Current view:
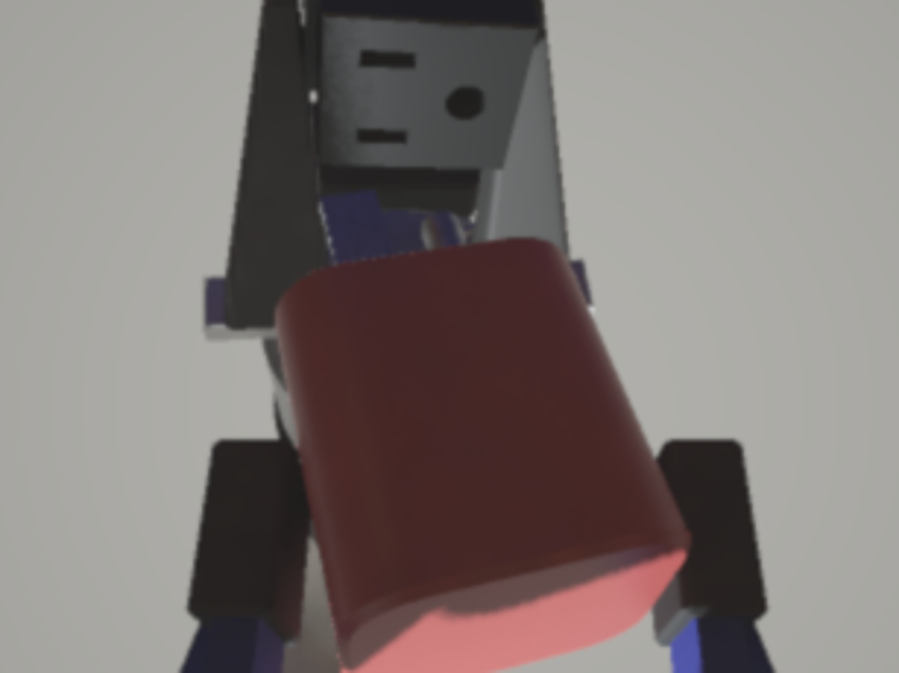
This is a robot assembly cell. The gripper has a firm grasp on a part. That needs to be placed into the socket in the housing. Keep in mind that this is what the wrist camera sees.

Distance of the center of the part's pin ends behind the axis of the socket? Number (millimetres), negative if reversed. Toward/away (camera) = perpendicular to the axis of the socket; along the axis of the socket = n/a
-1.2
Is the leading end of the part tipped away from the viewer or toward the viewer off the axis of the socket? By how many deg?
2.1 deg away
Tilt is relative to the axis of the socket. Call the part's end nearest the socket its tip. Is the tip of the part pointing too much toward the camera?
No
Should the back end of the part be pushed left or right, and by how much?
Left, 8.3°
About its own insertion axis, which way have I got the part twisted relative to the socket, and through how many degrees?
Counterclockwise, through 4.3 degrees.
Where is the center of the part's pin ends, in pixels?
[391, 230]
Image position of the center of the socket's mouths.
[423, 101]
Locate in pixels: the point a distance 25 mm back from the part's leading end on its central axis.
[443, 399]
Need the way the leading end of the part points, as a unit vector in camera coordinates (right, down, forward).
[-0.27, -0.82, 0.51]
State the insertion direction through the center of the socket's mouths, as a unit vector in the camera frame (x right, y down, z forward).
[-0.13, -0.86, 0.49]
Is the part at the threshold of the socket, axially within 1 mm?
no
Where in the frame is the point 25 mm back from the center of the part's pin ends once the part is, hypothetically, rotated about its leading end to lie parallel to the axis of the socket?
[410, 410]
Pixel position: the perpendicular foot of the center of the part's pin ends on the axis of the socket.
[441, 231]
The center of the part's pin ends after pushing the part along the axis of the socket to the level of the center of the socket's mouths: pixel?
[377, 99]
